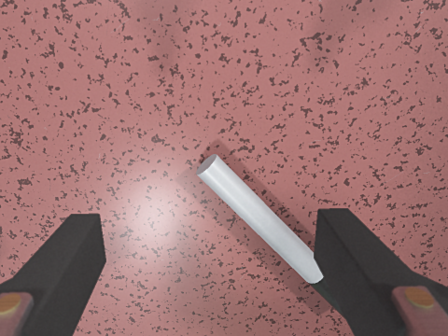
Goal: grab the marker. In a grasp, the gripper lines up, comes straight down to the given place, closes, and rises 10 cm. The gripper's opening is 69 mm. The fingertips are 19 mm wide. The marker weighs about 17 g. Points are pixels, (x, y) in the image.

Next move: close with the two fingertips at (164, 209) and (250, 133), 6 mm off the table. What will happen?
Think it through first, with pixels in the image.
Way in: clear.
The fingers overlap it by 10 mm from their tips.
Width at the pads: 16 mm
Once gripped, the pads press on it head-on.
Weight: about 17 g
Center of mass: (285, 242), 65 mm horizontally from the middle of where it's gripped
The pads can hold that.
Answer: It's held firmly, and lifts cleanly.
